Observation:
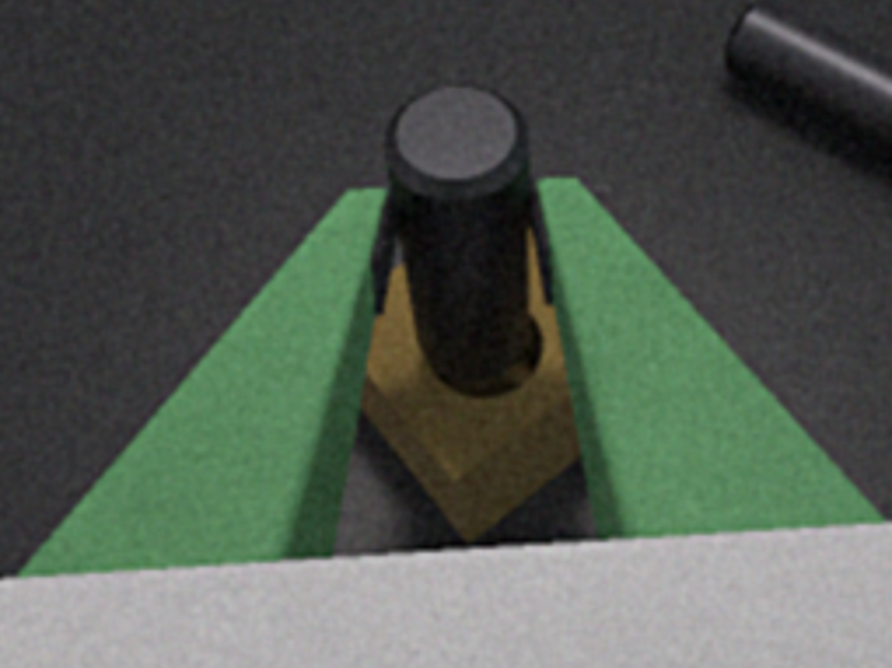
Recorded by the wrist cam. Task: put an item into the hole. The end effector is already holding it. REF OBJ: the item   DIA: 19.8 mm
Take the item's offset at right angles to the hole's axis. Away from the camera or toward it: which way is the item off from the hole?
away
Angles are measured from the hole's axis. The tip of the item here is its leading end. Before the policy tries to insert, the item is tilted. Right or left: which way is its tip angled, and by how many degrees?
Left, 2 degrees
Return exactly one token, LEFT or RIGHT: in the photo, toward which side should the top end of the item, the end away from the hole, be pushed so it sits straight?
LEFT
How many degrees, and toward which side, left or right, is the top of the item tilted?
2 degrees, right
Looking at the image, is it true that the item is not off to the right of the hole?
Yes
